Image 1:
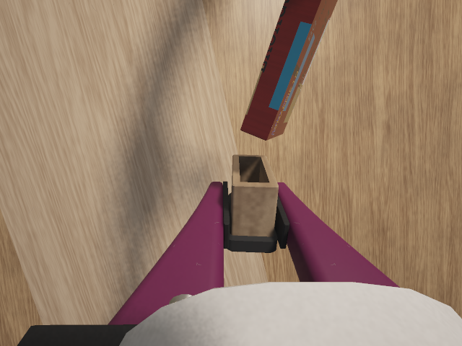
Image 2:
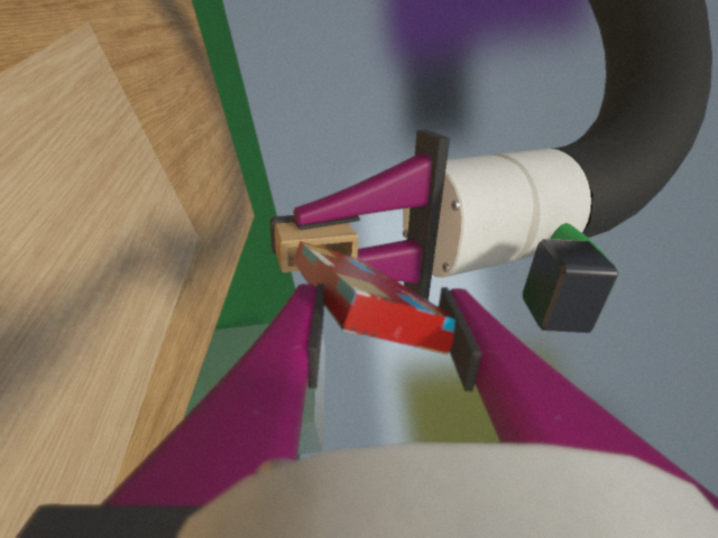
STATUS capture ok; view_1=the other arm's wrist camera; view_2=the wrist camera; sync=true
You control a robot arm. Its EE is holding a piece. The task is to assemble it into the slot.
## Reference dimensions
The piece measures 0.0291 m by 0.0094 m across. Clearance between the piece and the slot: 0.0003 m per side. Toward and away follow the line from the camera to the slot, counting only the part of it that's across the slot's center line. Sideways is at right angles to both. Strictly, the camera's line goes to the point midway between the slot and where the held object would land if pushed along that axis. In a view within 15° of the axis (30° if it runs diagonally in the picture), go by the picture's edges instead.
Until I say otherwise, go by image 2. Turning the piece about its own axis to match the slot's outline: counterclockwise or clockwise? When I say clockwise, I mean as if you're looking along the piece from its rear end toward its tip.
counterclockwise

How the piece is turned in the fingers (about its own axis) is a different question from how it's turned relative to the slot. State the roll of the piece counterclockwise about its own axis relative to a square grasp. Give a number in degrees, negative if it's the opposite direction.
-18

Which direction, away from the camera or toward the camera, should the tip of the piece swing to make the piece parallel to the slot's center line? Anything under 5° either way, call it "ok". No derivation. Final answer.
toward

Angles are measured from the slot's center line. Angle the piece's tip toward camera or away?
toward

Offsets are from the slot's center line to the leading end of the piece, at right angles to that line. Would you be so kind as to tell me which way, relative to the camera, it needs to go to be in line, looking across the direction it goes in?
Away from the camera

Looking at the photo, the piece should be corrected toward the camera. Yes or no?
No
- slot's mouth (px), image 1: (252, 167)
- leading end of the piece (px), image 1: (264, 132)
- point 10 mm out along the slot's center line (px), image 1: (253, 142)
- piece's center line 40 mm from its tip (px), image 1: (309, 15)
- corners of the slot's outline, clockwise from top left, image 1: (238, 156), (260, 156), (269, 182), (240, 181)
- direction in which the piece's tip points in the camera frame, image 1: [-0.31, 0.89, 0.33]
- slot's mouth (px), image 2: (320, 254)
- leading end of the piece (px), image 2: (329, 261)
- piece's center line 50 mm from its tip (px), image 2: (370, 296)
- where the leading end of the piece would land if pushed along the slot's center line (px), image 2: (321, 246)
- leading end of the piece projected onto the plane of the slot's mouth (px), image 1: (261, 168)

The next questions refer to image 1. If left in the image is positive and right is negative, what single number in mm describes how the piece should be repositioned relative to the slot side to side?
+3.7 mm

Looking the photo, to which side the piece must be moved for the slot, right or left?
Left
